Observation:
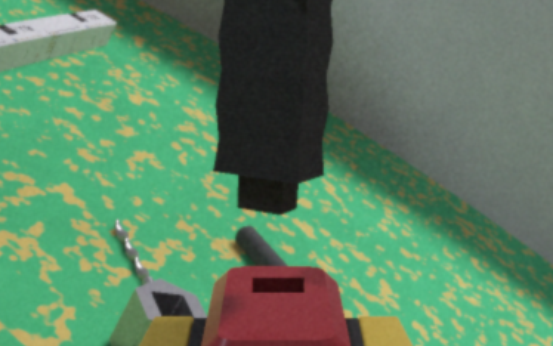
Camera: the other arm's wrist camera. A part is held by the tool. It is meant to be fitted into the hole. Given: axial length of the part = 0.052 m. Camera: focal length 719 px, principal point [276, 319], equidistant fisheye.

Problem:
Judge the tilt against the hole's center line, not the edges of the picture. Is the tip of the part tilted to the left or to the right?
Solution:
The tip is tilted to the left.

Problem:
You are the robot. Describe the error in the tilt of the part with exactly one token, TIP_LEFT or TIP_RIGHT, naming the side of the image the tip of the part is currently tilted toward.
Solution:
TIP_LEFT

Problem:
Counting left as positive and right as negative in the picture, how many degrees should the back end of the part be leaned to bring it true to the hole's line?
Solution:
3°

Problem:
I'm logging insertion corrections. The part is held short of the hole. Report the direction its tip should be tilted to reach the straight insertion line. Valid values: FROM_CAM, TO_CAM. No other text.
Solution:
FROM_CAM

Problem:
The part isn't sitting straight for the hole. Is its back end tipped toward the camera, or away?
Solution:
Away

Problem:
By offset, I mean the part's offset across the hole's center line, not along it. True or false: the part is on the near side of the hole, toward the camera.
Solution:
False

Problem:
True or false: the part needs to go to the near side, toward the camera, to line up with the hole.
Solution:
True

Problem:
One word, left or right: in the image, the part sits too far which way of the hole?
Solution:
left
